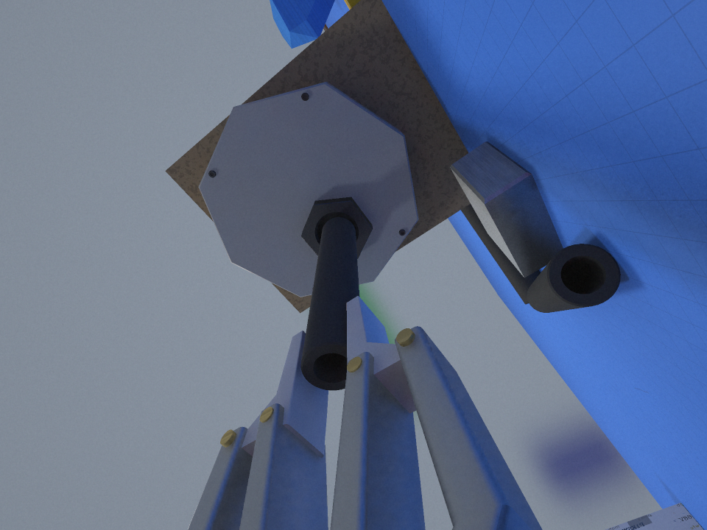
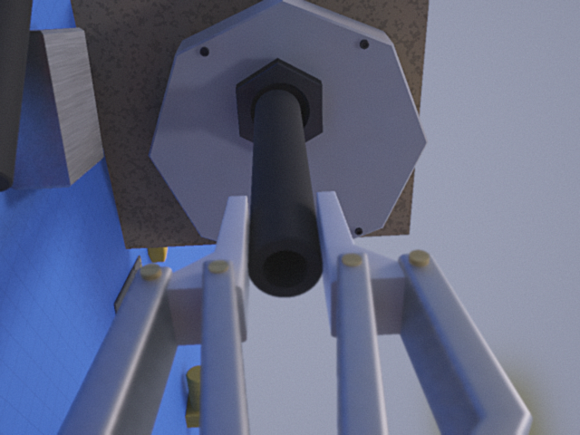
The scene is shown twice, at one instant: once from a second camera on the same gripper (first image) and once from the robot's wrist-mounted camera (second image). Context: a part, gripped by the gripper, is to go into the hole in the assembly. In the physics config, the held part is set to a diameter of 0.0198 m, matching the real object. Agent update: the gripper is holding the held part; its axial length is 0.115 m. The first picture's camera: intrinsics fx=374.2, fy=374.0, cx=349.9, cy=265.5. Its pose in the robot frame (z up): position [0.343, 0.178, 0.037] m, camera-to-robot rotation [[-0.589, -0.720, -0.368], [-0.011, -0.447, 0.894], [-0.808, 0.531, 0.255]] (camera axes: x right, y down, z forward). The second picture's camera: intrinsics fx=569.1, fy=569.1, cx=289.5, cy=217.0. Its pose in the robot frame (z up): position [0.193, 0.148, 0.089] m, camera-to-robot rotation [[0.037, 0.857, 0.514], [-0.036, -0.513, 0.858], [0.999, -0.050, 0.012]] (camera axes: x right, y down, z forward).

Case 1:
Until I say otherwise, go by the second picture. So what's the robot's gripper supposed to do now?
It's lined up and straight, so slide it straight in.
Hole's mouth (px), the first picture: (336, 232)
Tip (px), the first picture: (338, 233)
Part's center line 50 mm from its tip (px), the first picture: (336, 272)
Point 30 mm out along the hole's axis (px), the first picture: (335, 254)
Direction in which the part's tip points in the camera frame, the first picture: [-0.01, -0.45, 0.90]
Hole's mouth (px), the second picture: (280, 111)
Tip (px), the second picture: (277, 111)
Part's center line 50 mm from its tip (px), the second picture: (280, 161)
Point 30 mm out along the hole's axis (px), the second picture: (281, 139)
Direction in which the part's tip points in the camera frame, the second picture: [-0.04, -0.51, 0.86]
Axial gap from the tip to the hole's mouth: 1.2 mm
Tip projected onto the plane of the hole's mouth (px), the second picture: (277, 110)
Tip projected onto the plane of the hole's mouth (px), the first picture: (338, 232)
